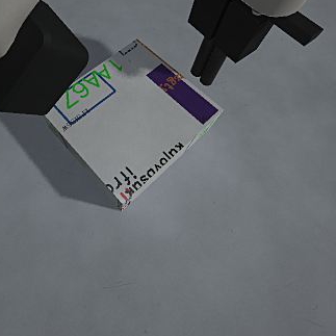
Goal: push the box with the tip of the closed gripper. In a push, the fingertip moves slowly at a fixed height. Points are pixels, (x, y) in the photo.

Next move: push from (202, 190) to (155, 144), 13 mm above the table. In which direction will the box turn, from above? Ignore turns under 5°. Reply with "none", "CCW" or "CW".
none
